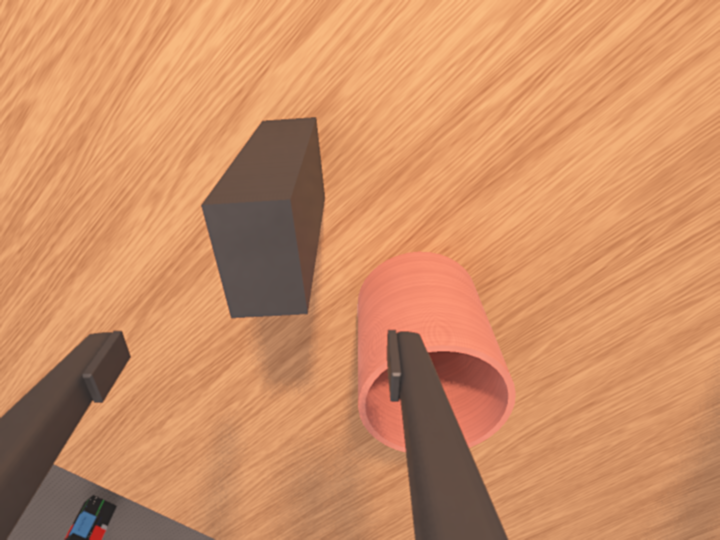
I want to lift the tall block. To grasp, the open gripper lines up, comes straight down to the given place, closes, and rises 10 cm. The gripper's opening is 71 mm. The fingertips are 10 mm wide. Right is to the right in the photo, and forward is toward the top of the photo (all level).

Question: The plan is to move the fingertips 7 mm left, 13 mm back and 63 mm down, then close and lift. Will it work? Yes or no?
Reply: Yes

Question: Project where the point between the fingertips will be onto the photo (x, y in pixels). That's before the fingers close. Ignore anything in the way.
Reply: [272, 264]

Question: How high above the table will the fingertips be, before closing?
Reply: 92 mm
